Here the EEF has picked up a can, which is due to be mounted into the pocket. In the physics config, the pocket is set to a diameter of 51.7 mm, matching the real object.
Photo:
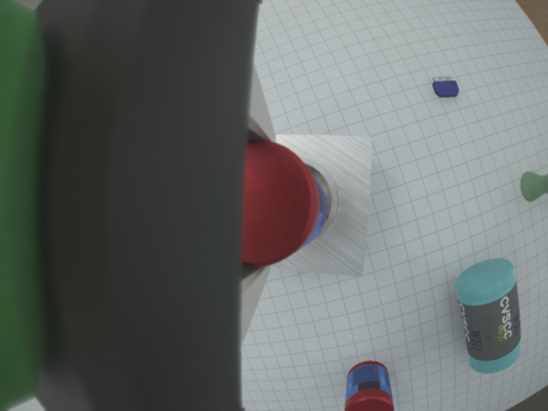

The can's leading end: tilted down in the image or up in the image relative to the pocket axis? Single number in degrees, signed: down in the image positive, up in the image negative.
2

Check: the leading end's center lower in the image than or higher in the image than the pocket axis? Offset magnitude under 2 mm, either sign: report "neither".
Lower

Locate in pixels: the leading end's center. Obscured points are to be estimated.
(288, 209)

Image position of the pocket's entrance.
(291, 200)

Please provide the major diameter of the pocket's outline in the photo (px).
79

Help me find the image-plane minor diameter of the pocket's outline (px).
76

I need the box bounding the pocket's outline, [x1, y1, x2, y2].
[254, 161, 331, 240]

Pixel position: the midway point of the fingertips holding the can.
(262, 203)

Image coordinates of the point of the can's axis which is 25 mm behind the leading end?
(278, 207)

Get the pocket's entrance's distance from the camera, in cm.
16.2 cm

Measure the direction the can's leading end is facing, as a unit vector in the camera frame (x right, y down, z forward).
[0.27, 0.06, 0.96]

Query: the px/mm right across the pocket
1.5

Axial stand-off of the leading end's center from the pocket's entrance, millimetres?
Hard to tell from nearly end-on: about 0 to 9 mm. A look from the side would settle it.

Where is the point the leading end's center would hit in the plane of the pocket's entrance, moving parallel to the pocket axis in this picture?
(291, 209)

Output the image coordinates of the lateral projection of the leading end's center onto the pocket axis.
(289, 200)
